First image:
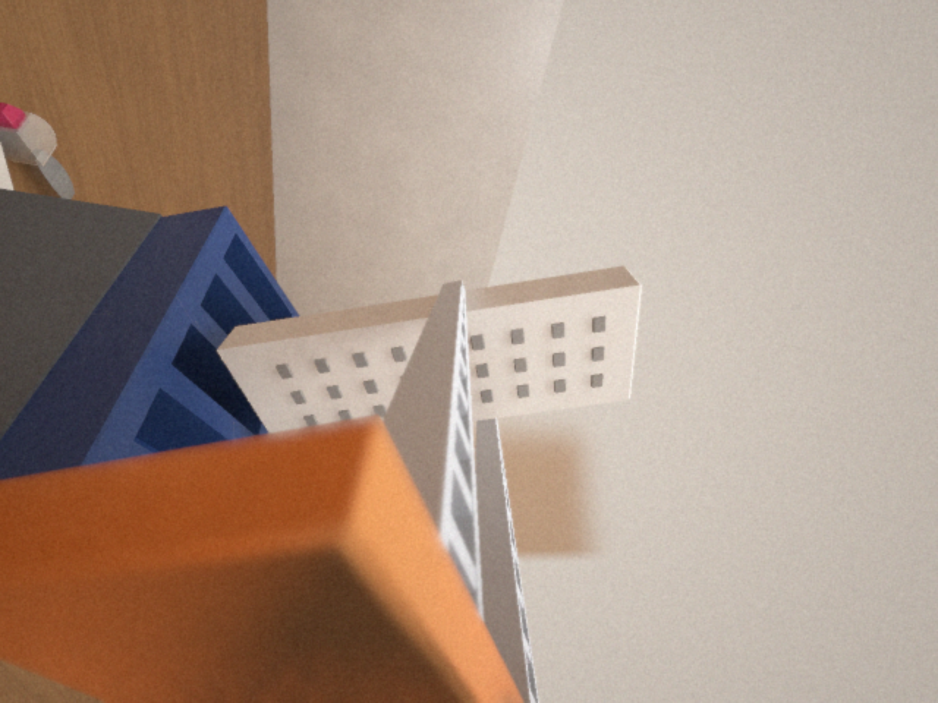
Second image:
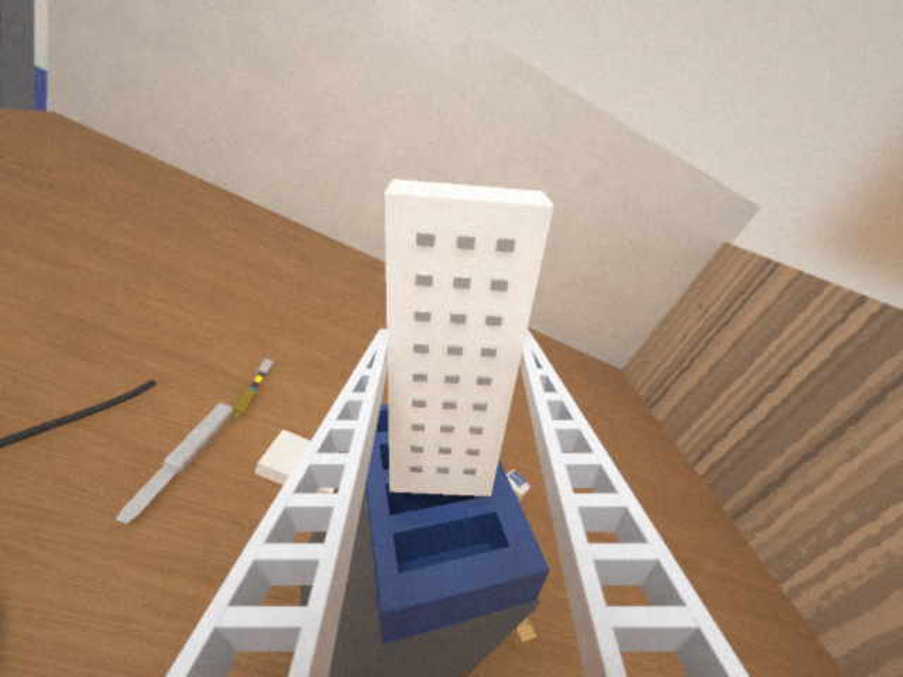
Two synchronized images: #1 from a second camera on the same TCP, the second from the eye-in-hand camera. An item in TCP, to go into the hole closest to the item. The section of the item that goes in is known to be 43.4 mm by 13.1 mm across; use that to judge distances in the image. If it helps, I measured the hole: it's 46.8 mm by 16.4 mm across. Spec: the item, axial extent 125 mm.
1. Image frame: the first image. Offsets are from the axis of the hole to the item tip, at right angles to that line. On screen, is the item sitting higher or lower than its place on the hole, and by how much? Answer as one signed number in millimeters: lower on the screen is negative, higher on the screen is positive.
-3.1 mm
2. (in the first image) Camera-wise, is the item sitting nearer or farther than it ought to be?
nearer
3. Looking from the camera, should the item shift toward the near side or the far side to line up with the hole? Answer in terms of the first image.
Far side
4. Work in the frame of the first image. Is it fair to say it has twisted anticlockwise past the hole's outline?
No
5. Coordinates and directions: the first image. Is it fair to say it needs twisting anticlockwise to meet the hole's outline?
Yes
